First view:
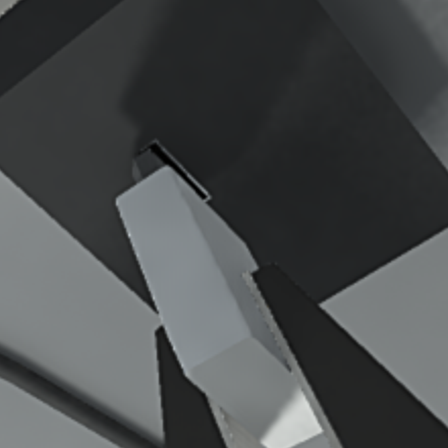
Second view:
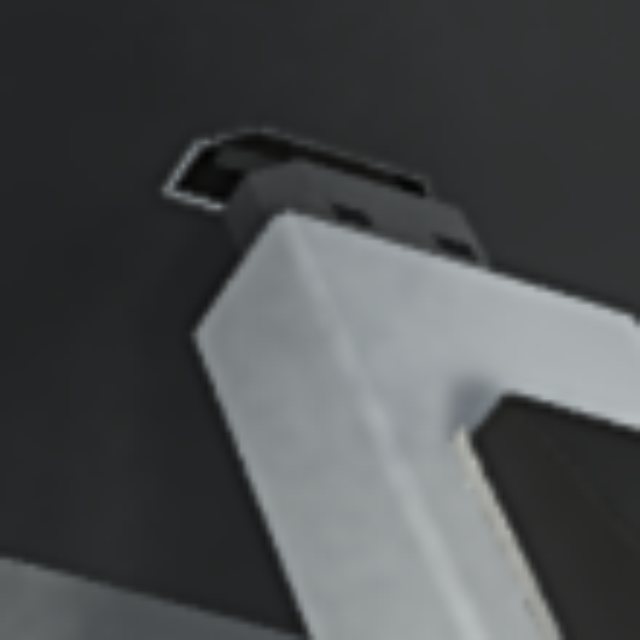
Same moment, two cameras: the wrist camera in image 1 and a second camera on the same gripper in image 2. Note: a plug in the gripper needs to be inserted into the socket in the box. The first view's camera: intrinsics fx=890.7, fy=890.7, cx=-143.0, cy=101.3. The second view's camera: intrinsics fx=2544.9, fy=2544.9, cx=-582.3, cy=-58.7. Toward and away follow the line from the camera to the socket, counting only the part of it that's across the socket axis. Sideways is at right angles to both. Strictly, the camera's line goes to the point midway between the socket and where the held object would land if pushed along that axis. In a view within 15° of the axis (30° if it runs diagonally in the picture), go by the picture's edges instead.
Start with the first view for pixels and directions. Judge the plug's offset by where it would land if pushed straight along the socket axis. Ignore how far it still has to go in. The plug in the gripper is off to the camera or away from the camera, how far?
To the camera, 1 mm.
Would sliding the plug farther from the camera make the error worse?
No
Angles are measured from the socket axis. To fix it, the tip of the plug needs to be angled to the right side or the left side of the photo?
It needs to be angled to the left side.
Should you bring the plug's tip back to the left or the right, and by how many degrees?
The left, 2°
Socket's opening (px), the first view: [168, 179]
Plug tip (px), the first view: [162, 182]
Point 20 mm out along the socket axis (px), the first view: [216, 266]
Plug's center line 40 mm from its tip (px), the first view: [263, 396]
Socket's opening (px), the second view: [313, 190]
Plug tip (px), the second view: [356, 212]
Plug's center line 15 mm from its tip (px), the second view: [451, 404]
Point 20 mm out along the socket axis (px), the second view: [429, 460]
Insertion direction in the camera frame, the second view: [0.01, -0.57, 0.82]
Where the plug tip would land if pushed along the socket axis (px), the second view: [346, 190]
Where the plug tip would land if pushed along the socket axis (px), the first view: [158, 176]
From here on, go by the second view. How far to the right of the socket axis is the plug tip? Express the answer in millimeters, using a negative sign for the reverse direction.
2
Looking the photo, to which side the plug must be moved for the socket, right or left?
Left
